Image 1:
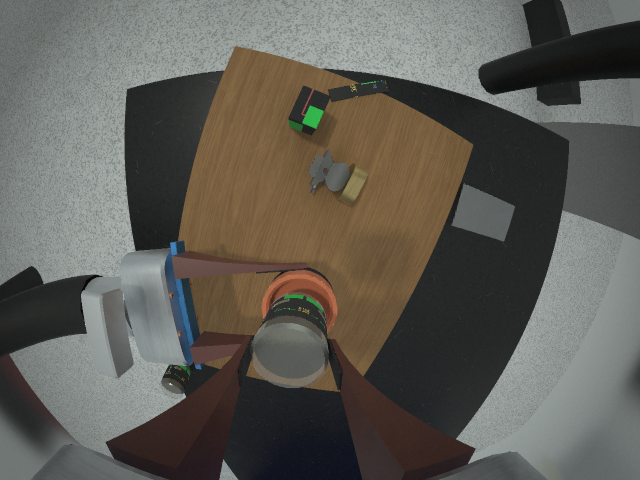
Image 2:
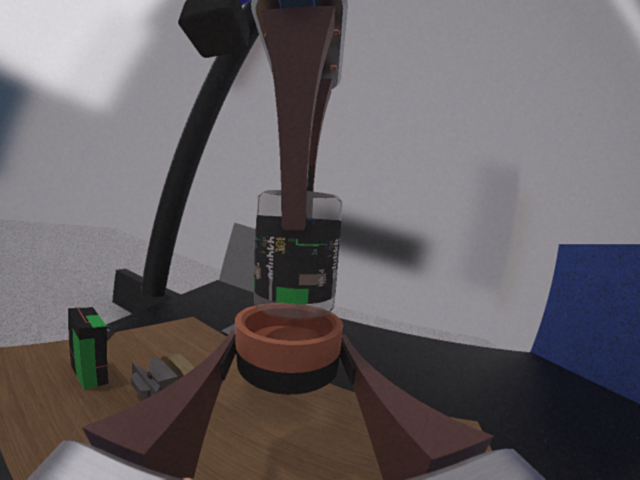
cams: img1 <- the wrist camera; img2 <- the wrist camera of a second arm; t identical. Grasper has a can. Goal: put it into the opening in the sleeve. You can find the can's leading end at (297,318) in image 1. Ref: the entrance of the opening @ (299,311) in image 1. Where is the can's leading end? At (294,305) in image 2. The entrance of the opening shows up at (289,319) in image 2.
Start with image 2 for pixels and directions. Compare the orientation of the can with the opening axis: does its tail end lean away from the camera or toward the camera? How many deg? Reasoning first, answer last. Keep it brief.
If it were straight, the can would be seen about 71° from end-on
It's seen about 70° from end-on
Its tail end leans 71 - 70 = 1° toward the camera, so its leading end points away from the camera
=> Toward, 1°
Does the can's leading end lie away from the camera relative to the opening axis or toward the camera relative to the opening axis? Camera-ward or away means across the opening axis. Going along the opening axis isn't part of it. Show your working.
Image 2: leading end at (294,305), opening at (289,319)
Image 1: leading end at (297,318), opening at (299,311)
Let g be the gap along the axis, d the offset away from image 2's camera, and s the offset to the right in image 2
s ≈ 2.3 mm
In image 2 it looks 7.2 mm out along the axis: 0.93 g + 0.38 d = 7.2
In image 1 it looks -0.9 mm across the axis (right is positive): 0.98 d + 0.2 s = -0.9
Solving: g = 8.3 mm, d = -1.4 mm
=> Toward
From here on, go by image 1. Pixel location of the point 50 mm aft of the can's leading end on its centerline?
(289,353)
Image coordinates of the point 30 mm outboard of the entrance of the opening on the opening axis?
(297,328)
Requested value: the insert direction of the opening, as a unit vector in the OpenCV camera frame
[-0.03, -0.09, 1.00]
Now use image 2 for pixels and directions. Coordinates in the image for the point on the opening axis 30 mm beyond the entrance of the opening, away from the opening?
(291,263)
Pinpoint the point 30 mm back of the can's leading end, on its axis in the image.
(297,248)
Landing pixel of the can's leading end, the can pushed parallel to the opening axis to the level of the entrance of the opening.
(293,320)
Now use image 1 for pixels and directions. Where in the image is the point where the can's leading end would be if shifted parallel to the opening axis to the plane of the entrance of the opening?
(297,313)
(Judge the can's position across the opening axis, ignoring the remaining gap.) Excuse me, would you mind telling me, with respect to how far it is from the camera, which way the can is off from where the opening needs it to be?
Too far from the camera
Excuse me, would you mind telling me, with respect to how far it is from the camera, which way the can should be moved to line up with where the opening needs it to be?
Nearer the camera
